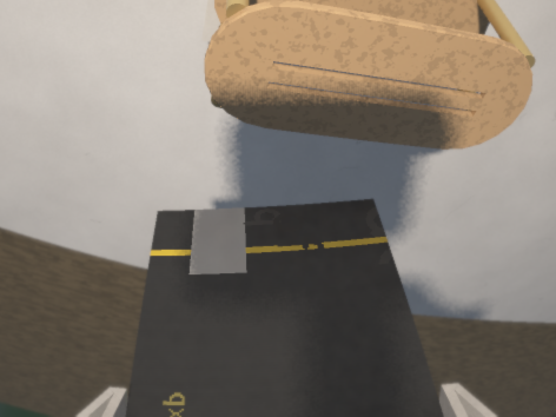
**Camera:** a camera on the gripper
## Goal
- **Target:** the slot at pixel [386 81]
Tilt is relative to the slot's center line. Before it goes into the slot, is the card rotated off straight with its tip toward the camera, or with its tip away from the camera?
It's rotated with its tip away from the camera.

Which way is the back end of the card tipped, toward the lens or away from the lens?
Toward the lens

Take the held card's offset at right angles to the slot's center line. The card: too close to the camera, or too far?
Too far

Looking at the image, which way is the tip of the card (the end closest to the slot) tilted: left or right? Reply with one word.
left

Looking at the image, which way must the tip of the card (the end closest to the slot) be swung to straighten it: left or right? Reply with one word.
right

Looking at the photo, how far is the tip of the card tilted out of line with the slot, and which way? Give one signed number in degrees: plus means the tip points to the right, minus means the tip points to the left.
-4°

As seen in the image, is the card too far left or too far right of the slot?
Too far left

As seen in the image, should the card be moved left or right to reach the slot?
Right

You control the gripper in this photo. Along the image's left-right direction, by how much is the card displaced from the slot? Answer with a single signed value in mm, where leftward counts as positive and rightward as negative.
+33.0 mm

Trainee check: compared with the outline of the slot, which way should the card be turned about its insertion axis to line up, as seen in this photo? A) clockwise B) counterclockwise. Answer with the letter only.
A

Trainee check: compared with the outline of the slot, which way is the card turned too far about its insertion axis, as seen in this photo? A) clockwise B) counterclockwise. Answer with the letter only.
B

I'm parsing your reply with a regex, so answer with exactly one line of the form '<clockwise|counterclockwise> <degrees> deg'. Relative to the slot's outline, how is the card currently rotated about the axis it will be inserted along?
counterclockwise 12 deg
